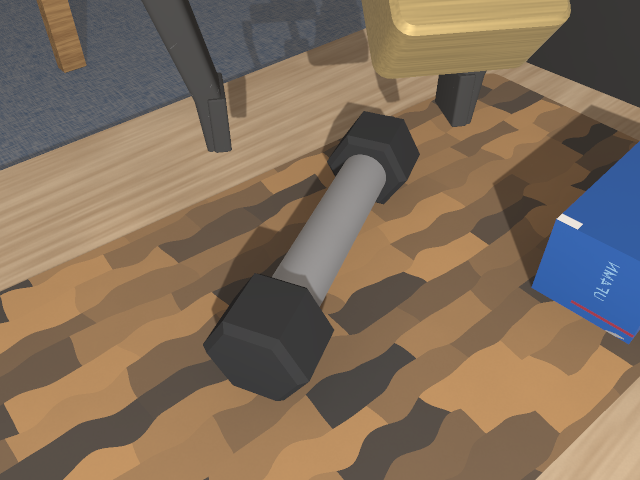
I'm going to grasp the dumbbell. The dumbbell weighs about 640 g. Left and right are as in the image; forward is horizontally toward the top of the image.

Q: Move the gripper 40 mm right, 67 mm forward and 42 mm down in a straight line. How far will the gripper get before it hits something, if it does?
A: All the way
